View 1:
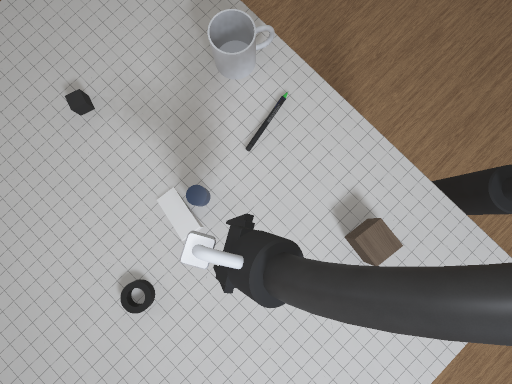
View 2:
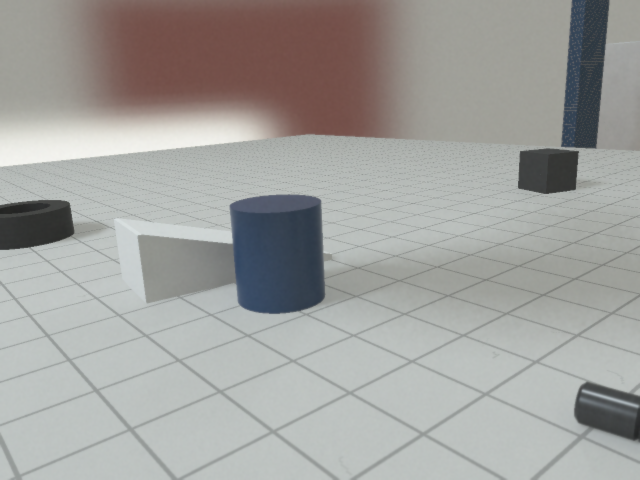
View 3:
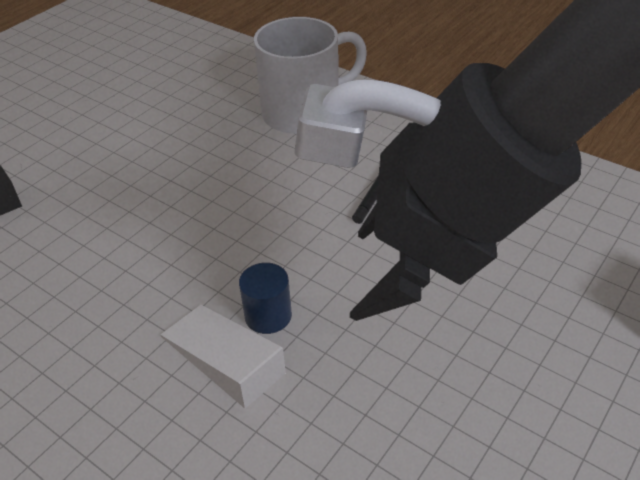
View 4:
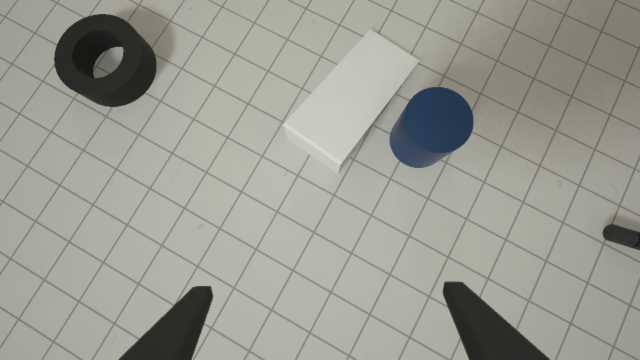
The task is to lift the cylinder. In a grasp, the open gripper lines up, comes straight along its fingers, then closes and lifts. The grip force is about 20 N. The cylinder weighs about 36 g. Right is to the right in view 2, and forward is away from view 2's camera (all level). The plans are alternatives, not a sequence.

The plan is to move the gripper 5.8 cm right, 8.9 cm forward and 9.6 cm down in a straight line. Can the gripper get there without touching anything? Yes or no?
No

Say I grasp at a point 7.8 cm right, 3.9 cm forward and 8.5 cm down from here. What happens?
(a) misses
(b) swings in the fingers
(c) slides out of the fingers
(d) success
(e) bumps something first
d

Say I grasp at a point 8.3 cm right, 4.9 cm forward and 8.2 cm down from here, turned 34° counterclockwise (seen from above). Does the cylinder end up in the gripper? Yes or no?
Yes

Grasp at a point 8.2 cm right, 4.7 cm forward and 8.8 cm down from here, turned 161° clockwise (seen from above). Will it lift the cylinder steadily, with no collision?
Yes

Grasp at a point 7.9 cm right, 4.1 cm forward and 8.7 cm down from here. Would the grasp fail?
No.

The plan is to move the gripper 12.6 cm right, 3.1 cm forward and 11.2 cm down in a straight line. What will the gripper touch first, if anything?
The cylinder

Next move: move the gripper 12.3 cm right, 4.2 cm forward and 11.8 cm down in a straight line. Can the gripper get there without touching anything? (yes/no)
no
